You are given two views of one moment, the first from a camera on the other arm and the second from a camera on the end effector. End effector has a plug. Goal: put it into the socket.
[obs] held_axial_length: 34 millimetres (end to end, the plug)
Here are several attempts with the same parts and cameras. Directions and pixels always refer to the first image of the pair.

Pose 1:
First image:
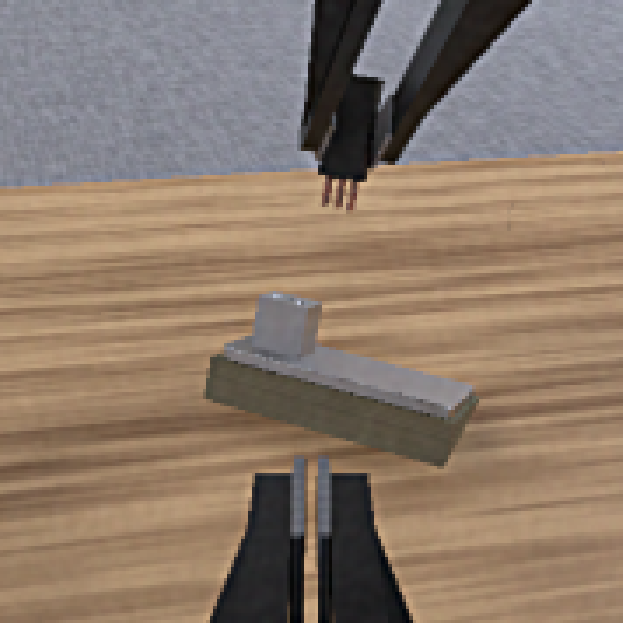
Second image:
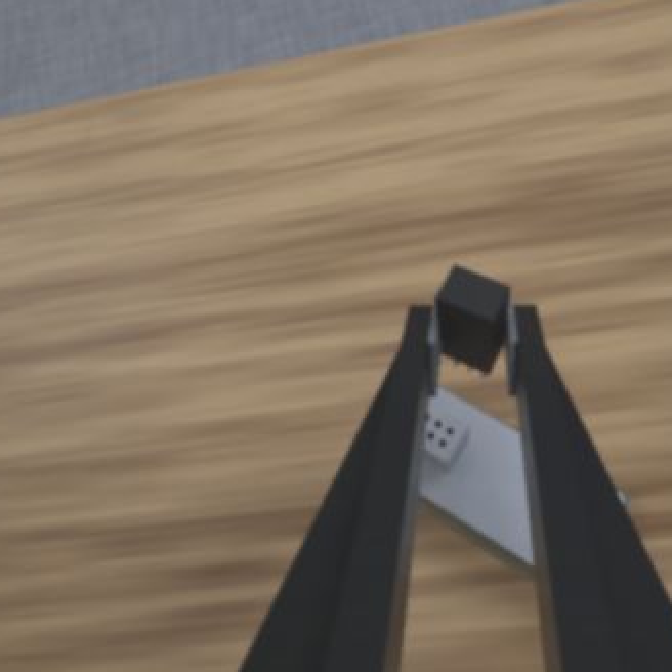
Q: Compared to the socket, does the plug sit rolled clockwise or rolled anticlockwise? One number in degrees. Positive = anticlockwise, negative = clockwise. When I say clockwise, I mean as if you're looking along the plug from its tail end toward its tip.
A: 5.7

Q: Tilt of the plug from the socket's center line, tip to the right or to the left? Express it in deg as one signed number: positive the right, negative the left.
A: 0.2

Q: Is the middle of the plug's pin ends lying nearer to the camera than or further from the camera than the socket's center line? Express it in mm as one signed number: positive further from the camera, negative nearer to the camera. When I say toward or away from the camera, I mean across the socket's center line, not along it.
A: 9.4

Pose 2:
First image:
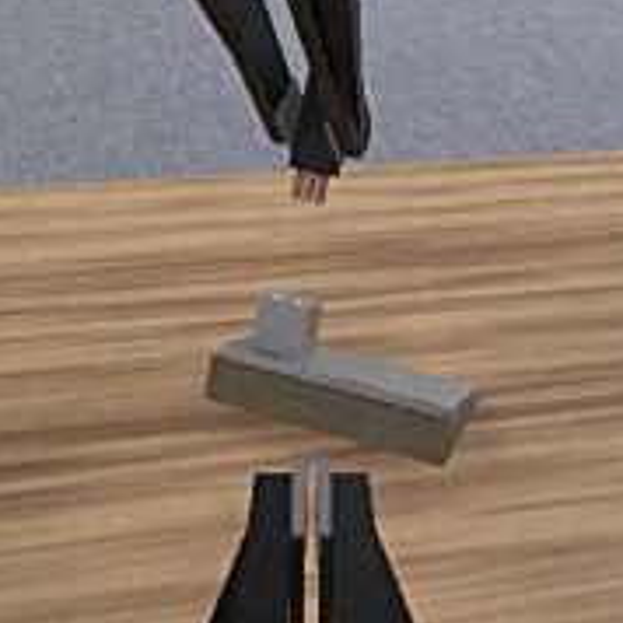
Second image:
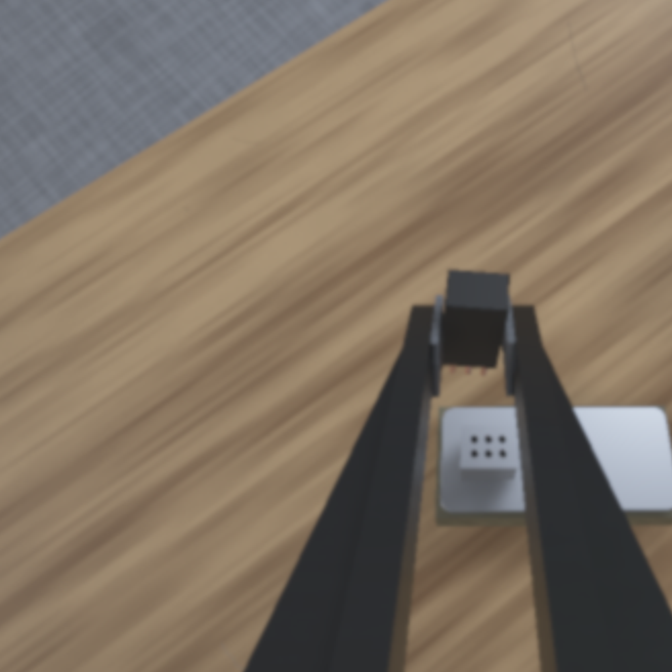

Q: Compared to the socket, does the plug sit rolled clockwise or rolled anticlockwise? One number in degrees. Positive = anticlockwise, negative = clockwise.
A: -3.2

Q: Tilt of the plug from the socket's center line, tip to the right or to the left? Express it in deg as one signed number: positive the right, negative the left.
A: -3.4

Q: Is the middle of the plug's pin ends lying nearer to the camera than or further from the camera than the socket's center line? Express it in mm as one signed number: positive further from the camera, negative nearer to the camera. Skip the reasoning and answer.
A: 12.8
